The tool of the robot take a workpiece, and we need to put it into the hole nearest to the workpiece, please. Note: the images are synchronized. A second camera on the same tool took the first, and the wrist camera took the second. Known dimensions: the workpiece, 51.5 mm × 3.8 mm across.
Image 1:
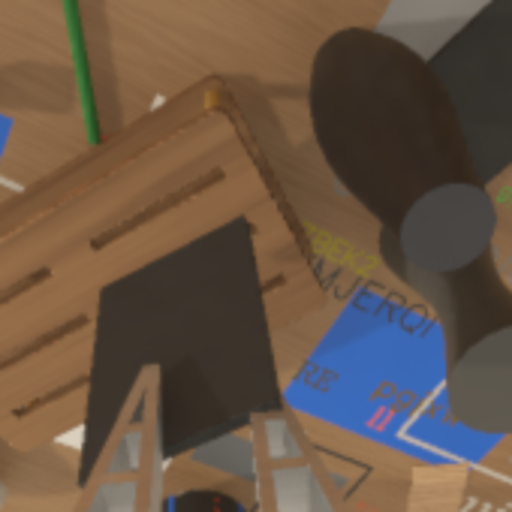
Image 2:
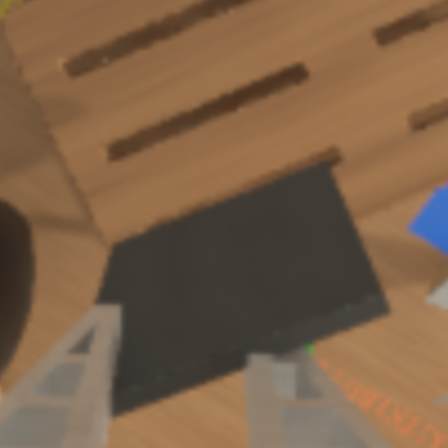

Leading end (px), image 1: [172, 256]
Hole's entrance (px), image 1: [156, 210]
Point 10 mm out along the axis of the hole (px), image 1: [155, 223]
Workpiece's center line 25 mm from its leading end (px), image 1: [173, 300]
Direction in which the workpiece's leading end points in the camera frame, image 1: [-0.05, -0.66, 0.75]
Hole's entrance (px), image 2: [241, 195]
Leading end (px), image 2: [221, 209]
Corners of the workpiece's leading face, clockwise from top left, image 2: [112, 243], [326, 158], [332, 174], [119, 258]
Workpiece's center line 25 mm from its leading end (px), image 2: [222, 241]
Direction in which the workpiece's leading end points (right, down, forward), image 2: [-0.01, -0.28, 0.96]
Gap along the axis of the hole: 25.5 mm
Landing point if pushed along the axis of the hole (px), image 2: [219, 177]
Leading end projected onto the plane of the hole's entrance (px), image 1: [173, 221]
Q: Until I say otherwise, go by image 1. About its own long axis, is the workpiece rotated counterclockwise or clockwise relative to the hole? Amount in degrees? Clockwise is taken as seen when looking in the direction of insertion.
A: 1° clockwise
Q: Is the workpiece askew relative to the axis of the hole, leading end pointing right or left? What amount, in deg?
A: 1° left
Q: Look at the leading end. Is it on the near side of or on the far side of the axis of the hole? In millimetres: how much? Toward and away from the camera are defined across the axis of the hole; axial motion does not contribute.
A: 3.5 mm to the far side
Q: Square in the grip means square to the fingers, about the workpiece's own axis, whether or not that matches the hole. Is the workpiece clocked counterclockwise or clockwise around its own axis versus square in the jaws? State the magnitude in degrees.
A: 23° counterclockwise
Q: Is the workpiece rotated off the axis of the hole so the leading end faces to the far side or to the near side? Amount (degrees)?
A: 2° to the near side
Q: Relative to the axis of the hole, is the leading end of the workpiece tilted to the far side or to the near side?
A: Near side
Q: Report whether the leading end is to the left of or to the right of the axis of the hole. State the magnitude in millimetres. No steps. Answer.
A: 6.0 mm right
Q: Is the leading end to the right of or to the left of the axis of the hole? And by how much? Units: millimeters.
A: 6.0 mm right
